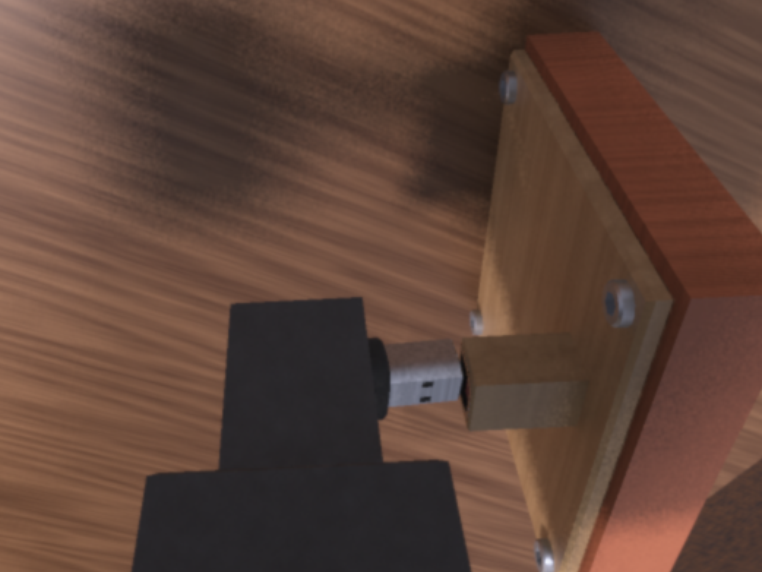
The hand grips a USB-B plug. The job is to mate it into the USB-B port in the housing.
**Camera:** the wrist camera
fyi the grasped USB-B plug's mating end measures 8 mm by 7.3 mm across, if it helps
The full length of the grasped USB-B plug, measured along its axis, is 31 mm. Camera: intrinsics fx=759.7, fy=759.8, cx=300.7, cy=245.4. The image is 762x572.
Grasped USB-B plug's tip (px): (454, 371)
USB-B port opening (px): (464, 384)
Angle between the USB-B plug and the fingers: 84°
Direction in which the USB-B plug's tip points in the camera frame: [0.99, -0.08, 0.10]
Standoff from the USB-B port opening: 1.8 mm
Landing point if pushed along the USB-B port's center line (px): (465, 371)
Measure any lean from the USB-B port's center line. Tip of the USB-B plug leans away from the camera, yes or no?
Yes
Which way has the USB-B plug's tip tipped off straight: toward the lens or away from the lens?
Away from the lens, by 6°.
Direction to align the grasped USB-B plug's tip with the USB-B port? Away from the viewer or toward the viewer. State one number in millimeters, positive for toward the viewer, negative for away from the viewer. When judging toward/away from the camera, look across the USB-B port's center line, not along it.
-2.4
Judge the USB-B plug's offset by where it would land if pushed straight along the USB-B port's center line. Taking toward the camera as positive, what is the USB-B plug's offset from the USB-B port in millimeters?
2.4 mm
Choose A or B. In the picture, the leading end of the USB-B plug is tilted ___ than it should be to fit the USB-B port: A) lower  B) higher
B
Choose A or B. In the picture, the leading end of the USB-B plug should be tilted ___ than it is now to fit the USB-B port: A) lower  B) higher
A
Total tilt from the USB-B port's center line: 7°
